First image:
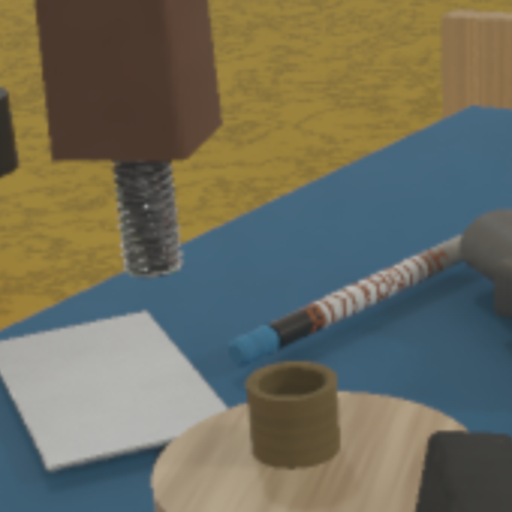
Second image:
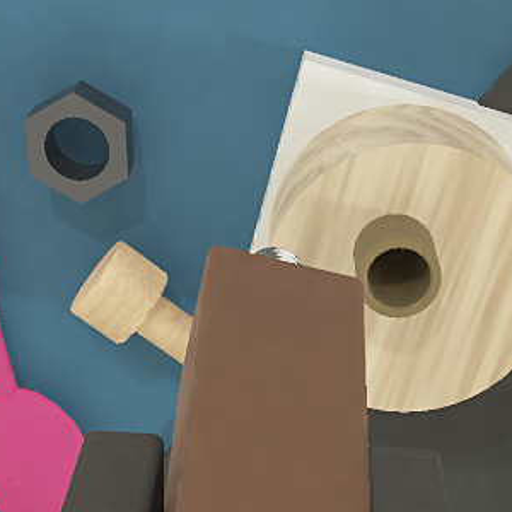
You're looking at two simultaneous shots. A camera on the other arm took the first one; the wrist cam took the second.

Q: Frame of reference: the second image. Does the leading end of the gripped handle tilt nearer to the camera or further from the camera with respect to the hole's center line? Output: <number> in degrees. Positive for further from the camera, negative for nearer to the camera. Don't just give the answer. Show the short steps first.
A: Leading end at (274, 274)
50 mm back along its center line: (265, 432)
If it were straight, that would be at (265, 432)
The difference has a component of 0.0 px nearer to the camera
At about 7.07 px/mm, that's 0.0 / 7.07 = 0.0 mm
Its back end leans asin(0.0 / 50) = 0° that way
=> 0
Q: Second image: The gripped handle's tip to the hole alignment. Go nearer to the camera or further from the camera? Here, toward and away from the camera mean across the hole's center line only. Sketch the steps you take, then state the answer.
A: The second image: leading end at (274, 274), hole at (399, 279)
The first image: leading end at (153, 268), hole at (291, 380)
Let g be the gap along the axis, d the offset away from the second image's camera, and s the offset to the right in the second image
s ≈ -20.9 mm
In the second image it looks -4.4 mm out along the axis: 0.39 g + 0.91 d + 0.12 s = -4.4
In the first image it looks 20.1 mm out along the axis: 0.9 g - 0.43 d + 0.03 s = 20.1
Solving: g = 18.3 mm, d = -9.9 mm
=> Further
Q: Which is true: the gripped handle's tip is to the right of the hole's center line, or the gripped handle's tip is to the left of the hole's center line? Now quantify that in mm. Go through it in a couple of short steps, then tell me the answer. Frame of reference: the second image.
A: Leading end at (274, 274), hole at (399, 279)
Gap along the axis ≈ 18.3 mm
Pushed straight in, it lands at (276, 233)
Its miss has a component of 119.1 px to the left
Scale that way ≈ 5.7 px/mm
Offset = 119.1 / 5.7 = 20.9 mm
=> Left, 20.9 mm
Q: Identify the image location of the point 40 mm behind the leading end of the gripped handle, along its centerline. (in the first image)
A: (126, 23)
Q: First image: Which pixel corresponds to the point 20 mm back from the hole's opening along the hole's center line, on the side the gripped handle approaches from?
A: (283, 267)
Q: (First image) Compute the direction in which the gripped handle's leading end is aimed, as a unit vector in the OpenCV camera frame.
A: [0.08, 0.90, 0.43]
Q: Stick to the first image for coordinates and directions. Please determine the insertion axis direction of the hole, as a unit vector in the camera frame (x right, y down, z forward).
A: [0.08, 0.90, 0.43]
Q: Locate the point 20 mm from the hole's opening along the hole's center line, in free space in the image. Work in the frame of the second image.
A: (407, 326)
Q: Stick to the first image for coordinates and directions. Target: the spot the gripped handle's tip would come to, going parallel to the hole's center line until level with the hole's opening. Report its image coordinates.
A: (164, 367)
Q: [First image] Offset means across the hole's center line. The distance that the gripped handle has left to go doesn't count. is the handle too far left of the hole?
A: yes
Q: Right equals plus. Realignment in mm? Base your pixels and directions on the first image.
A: 21.1 mm
